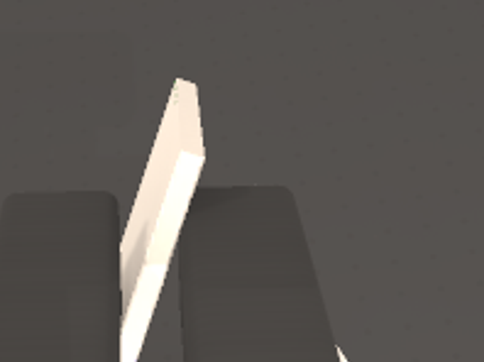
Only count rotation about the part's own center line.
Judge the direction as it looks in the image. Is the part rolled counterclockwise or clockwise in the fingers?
Clockwise
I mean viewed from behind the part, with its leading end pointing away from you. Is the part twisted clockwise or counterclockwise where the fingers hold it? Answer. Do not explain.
Clockwise
